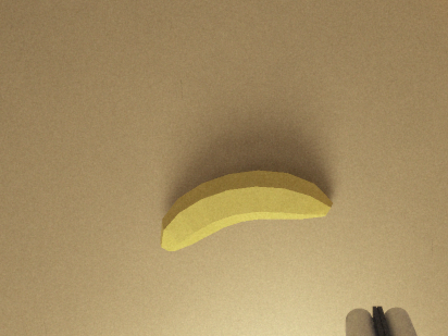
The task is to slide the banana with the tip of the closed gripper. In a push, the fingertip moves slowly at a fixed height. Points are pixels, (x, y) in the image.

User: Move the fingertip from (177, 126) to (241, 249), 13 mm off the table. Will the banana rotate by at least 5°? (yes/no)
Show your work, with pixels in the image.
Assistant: In the image, it goes mostly down.
The center of mass is at (238, 205).
The push's line passes left of the center of mass.
Pushing down, left of the center of mass, turns it counterclockwise.
Answer: yes
